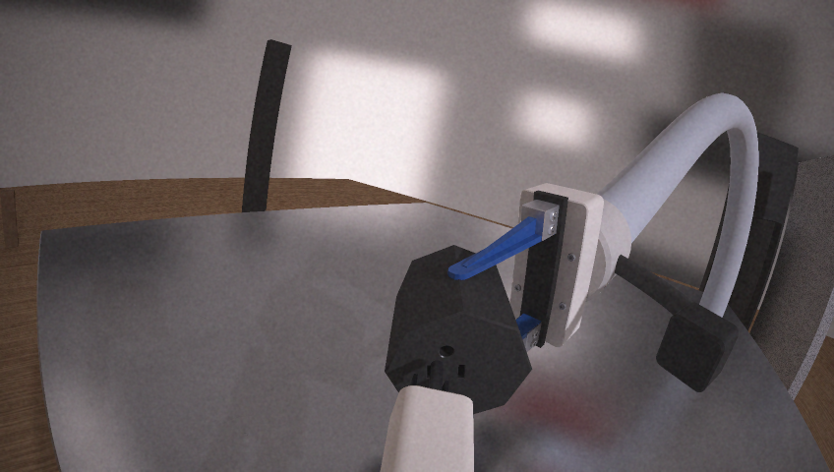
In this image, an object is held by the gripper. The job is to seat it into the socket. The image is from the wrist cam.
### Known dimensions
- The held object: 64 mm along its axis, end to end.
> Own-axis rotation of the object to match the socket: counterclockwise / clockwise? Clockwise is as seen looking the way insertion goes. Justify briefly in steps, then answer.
Across its tip, its midline runs from (415,369) to (450,377)
Matched to the socket, that would run from (414,372) to (451,374)
So it's rolled about 15° clockwise
Answer: counterclockwise

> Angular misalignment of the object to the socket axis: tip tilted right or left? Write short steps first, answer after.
Tip at (433,373)
30 mm back along its center line: (427,437)
If it were straight, that would be at (432,433)
The difference has a component of 5.4 px left
At about 3.04 px/mm, that's 5.4 / 3.04 = 1.8 mm
Its tail end leans asin(1.8 / 30) = 3° that way, so its tip points right
Answer: right

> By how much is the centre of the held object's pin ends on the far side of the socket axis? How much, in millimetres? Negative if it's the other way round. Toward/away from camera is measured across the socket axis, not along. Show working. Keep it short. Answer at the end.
Tip at (433,373), socket at (446,362)
Gap along the axis ≈ 4.7 mm
Pushed straight in, it lands at (432,365)
Its miss has a component of 2.3 px away from the camera
Scale that way ≈ 1.82 px/mm
Offset = 2.3 / 1.82 = 1.3 mm
Answer: 1.3

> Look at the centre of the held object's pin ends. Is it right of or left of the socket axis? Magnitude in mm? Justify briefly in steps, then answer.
Tip at (433,373), socket at (446,362)
Gap along the axis ≈ 4.7 mm
Pushed straight in, it lands at (432,365)
Its miss has a component of 13.1 px left
Scale that way ≈ 2.51 px/mm
Offset = 13.1 / 2.51 = 5.2 mm
Answer: left, 5.2 mm

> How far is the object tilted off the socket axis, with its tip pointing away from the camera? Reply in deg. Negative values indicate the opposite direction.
-4

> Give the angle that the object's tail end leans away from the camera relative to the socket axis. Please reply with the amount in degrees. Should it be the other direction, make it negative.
4

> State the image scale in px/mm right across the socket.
2.5

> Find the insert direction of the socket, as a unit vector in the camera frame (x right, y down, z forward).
[0.03, -0.37, 0.93]

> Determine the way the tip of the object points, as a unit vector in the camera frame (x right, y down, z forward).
[0.09, -0.43, 0.90]

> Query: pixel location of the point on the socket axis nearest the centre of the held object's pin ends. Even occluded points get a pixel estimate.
(446,370)
